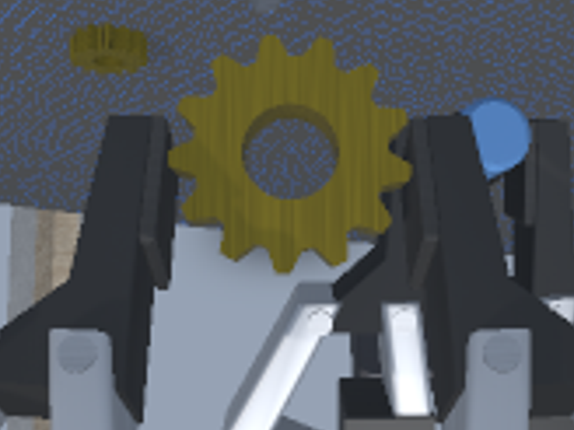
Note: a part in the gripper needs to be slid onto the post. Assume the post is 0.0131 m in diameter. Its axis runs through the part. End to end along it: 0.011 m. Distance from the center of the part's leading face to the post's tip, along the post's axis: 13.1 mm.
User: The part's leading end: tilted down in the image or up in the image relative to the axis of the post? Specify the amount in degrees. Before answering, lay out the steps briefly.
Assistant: Leading end at [290, 162]
10 mm back along its center line: [290, 152]
If it were straight, that would be at [290, 152]
The difference has a component of 0.3 px up in the image
At about 7.19 px/mm, that's 0.3 / 7.19 = 0.0 mm
Its back end leans asin(0.0 / 10) = 0° that way
=> 0 degrees
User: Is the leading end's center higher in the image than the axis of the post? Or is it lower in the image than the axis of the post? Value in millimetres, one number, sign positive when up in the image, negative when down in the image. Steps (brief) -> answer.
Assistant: Leading end at [290, 162], post at [496, 132]
Gap along the axis ≈ 13.1 mm
Pushed straight on, it lands at [290, 173]
Its miss has a component of 40.6 px down in the image
Scale that way ≈ 5.9 px/mm
Offset = 40.6 / 5.9 = 6.9 mm
=> -6.9
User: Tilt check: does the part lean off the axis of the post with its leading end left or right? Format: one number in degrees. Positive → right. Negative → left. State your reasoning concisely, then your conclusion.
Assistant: Leading end at [290, 162]
10 mm back along its center line: [290, 152]
If it were straight, that would be at [290, 152]
The difference has a component of 0.0 px left
At about 7.28 px/mm, that's 0.0 / 7.28 = 0.0 mm
Its back end leans asin(0.0 / 10) = 0° that way
=> 0
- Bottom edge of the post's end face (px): [497, 163]
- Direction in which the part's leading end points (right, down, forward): [0.00, 0.19, 0.98]
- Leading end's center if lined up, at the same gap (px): [516, 117]
